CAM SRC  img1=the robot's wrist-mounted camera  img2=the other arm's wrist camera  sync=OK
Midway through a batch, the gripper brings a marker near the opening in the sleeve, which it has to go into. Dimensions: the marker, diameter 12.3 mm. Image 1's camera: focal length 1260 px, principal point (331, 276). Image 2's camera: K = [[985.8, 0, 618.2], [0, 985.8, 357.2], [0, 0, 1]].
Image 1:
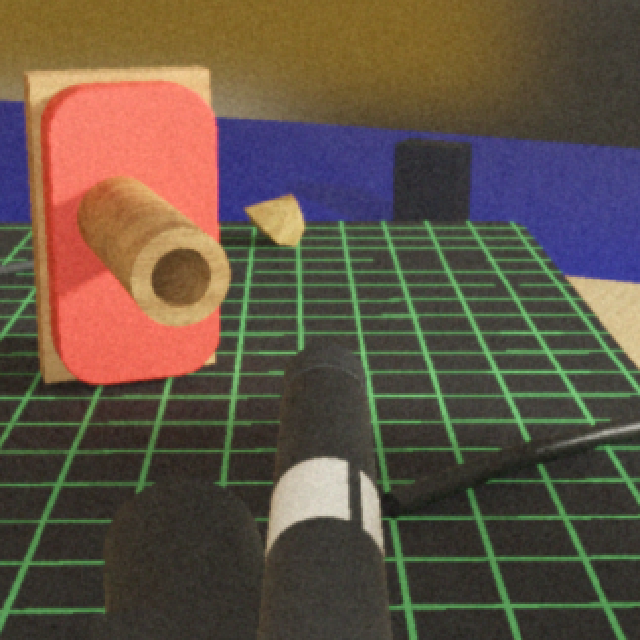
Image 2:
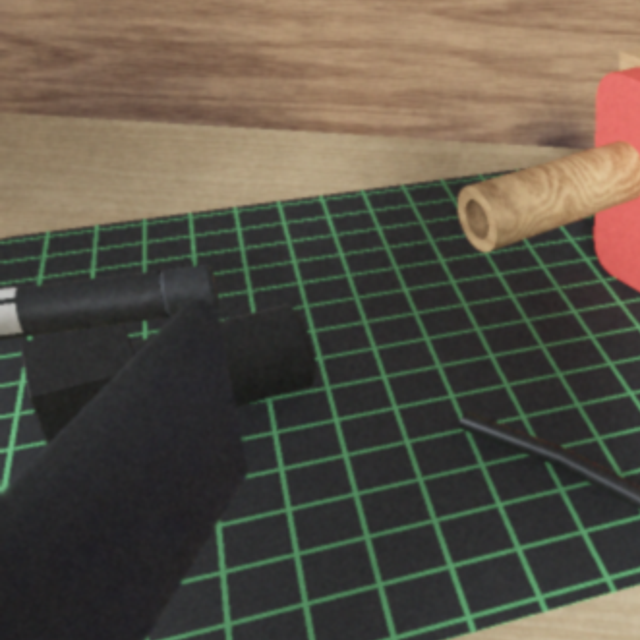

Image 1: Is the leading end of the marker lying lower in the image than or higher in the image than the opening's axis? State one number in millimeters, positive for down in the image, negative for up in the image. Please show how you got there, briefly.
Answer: Leading end at (325, 380), opening at (181, 277)
Gap along the axis ≈ 82.1 mm
Pushed straight in, it lands at (182, 252)
Its miss has a component of 25.3 px up in the image
Scale that way ≈ 4.69 px/mm
Offset = 25.3 / 4.69 = 5.4 mm
Answer: -5.4

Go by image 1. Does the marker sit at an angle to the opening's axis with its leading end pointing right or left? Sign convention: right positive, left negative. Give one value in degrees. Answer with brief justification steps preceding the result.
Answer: Leading end at (325, 380)
50 mm back along its center line: (325, 529)
If it were straight, that would be at (485, 523)
The difference has a component of 150.8 px left
At about 8.41 px/mm, that's 150.8 / 8.41 = 17.9 mm
Its back end leans asin(17.9 / 50) = 21° that way, so its leading end points right
Answer: 21
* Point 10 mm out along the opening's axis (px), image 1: (194, 290)
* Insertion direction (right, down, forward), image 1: [-0.36, -0.25, 0.90]
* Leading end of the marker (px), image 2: (215, 287)
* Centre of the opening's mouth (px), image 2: (476, 219)
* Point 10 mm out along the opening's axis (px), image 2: (449, 228)
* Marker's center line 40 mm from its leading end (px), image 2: (44, 309)
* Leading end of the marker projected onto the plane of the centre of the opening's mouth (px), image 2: (476, 204)
